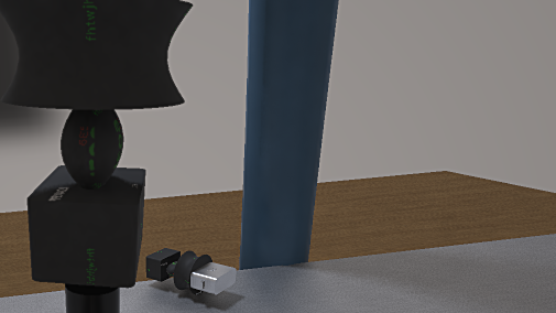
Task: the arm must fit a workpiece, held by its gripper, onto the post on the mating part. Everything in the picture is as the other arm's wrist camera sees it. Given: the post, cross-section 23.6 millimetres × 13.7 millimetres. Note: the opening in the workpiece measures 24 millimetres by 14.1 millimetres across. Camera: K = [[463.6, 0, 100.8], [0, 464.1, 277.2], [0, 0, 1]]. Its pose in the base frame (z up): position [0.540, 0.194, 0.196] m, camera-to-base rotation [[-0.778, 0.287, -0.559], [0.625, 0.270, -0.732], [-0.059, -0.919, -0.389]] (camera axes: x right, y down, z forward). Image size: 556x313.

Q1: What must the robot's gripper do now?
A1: Swing the workpiece's back end 2.6 degrees to the far side, pivoting on its leading end. Twist it 4.8 degrees counterclockwise, as seen from its back end. Then slide it straight on.
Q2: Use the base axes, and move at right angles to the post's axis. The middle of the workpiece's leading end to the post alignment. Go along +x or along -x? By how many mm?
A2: -x, 0.1 mm
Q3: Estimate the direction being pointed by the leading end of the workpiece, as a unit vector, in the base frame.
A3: [0.02, -0.08, -1.00]
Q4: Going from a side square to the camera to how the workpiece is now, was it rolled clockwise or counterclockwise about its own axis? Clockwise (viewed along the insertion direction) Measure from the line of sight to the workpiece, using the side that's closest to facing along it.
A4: Clockwise
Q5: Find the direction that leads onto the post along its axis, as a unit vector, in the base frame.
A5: [0.04, -0.04, -1.00]
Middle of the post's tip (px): (93, 275)
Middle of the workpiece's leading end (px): (92, 255)
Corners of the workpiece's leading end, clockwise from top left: (61, 230), (142, 235), (134, 289), (30, 281)
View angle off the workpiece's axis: 66.7 degrees
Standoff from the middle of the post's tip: 5.5 mm
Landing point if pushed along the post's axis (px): (93, 275)
